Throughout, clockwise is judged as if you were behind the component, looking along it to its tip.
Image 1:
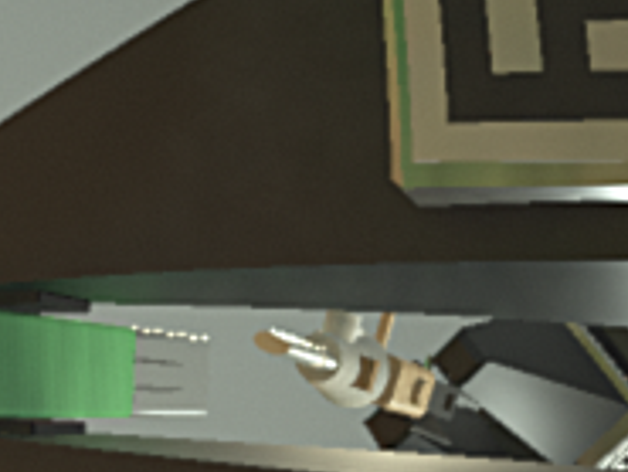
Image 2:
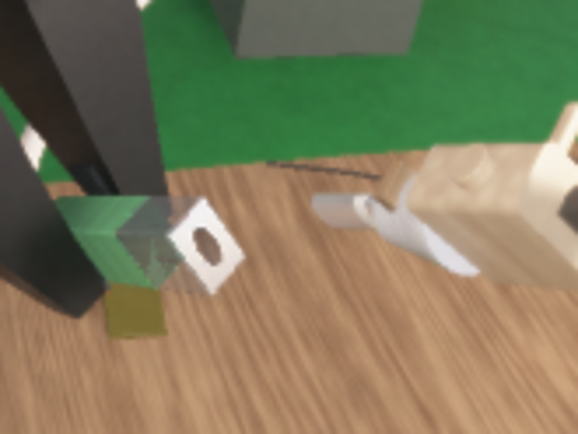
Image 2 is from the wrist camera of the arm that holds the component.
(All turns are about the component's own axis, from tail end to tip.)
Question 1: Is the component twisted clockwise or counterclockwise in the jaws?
Clockwise
